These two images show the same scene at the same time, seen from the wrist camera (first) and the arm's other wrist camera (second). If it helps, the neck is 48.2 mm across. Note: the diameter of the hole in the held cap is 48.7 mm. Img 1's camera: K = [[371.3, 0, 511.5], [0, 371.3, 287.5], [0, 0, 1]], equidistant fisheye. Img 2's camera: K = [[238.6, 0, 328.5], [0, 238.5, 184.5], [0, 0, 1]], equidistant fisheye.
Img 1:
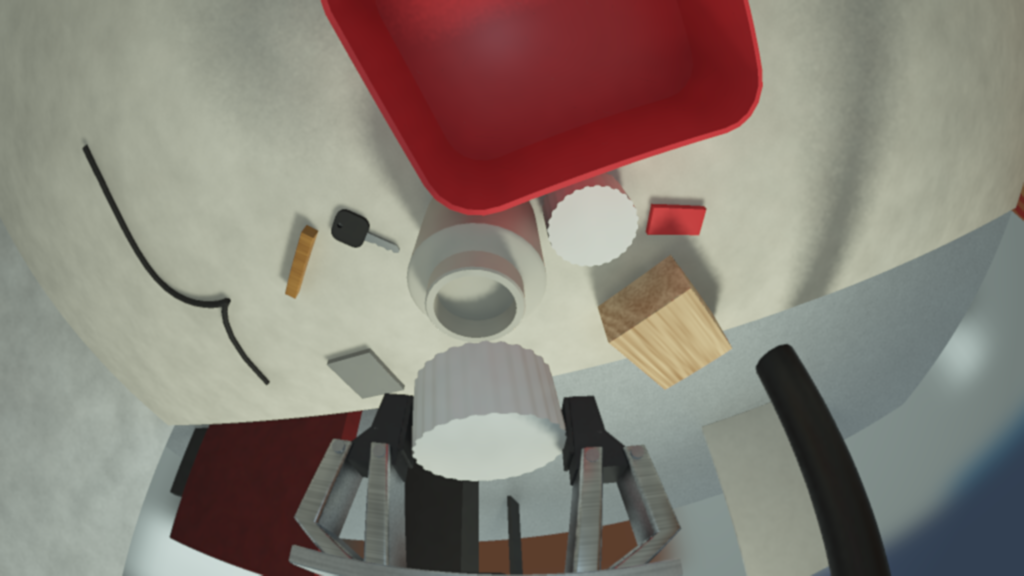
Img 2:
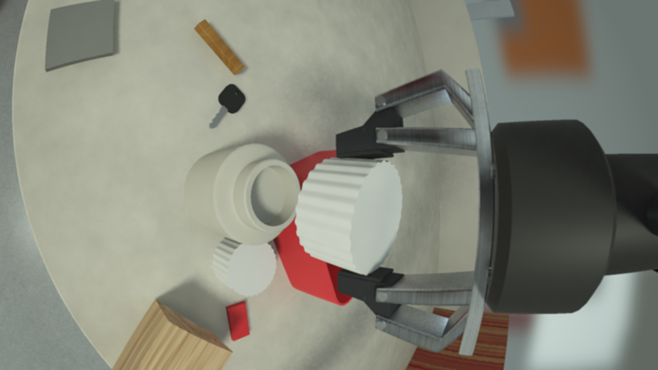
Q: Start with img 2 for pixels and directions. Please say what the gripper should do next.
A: Tilt the held cap's rear end 5 degrees up in the image, pivoting on its leading end. Shift the held cap 0.005 m up in the image. Then slide it straight on.
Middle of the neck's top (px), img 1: (474, 309)
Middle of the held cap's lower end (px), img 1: (483, 387)
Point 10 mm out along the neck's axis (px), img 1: (474, 324)
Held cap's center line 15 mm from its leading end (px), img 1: (487, 420)
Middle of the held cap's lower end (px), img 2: (331, 208)
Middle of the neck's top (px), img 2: (275, 195)
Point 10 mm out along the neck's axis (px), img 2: (286, 196)
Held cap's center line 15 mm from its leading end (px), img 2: (356, 213)
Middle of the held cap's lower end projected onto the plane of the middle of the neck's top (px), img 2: (275, 203)
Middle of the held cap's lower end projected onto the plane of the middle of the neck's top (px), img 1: (485, 309)
